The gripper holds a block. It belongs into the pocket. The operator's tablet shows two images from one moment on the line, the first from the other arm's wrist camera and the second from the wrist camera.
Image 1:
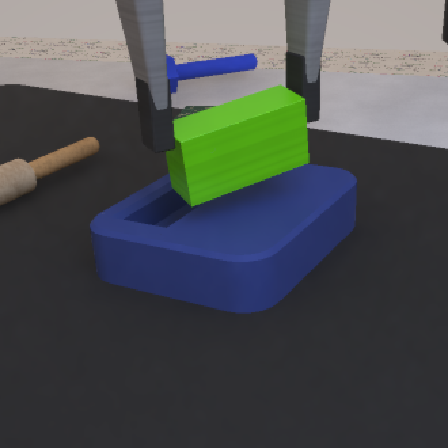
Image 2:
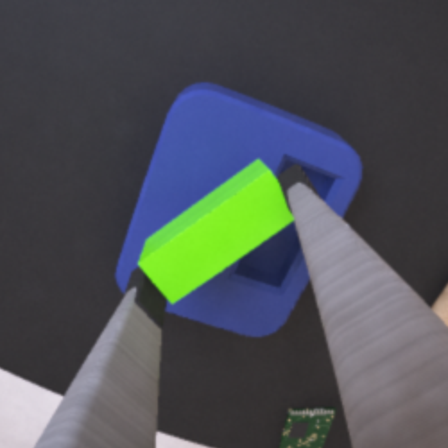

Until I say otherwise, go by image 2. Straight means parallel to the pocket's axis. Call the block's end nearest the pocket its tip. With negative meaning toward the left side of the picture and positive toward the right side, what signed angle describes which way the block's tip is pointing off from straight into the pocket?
-4.2°

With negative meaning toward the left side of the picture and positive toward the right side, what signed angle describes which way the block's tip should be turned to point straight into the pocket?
+4.2°

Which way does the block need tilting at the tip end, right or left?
Right

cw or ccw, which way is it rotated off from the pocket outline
cw

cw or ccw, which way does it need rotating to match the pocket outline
ccw

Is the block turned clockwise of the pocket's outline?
Yes.

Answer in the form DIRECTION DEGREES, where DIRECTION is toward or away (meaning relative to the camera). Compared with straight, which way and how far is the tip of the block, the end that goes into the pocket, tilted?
away 9.1

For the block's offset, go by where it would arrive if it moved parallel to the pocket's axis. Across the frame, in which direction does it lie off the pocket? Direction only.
left

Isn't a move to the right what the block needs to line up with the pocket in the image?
Yes

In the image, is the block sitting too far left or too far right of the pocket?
Left

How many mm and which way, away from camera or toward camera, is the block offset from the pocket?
13.9 mm toward the camera.

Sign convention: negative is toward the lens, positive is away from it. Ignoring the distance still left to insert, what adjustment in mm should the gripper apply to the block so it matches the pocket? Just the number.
13.9
